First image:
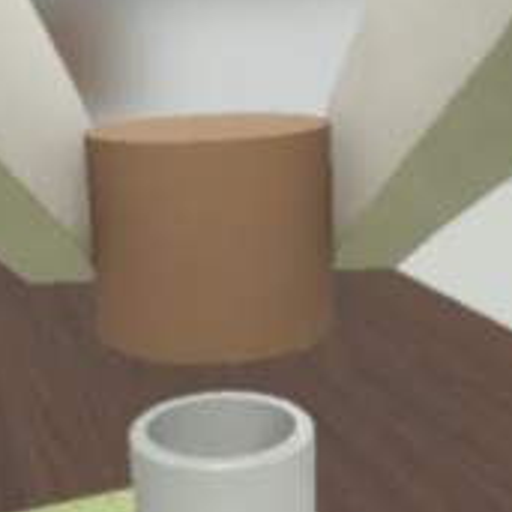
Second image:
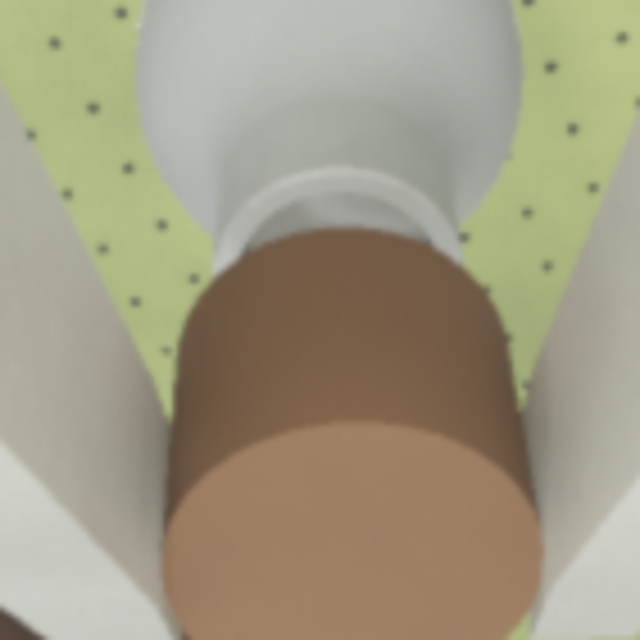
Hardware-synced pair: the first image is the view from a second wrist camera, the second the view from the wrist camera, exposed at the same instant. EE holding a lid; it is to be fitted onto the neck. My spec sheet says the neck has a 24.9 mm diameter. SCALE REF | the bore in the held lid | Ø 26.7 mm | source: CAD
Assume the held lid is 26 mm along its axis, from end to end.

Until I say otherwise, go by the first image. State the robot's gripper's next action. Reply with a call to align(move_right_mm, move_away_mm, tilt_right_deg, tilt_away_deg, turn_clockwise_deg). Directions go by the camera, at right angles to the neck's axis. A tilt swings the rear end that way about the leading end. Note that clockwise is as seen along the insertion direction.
align(0.0, 0.2, 0, 0, 0)
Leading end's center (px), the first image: (216, 325)
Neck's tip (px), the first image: (221, 425)
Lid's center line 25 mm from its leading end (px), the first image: (207, 135)
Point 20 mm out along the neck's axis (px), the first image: (214, 283)
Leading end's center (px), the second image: (343, 372)
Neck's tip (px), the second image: (339, 285)
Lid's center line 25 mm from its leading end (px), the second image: (352, 562)
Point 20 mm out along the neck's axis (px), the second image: (345, 414)
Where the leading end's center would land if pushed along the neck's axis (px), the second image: (339, 283)
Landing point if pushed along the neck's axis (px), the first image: (221, 426)
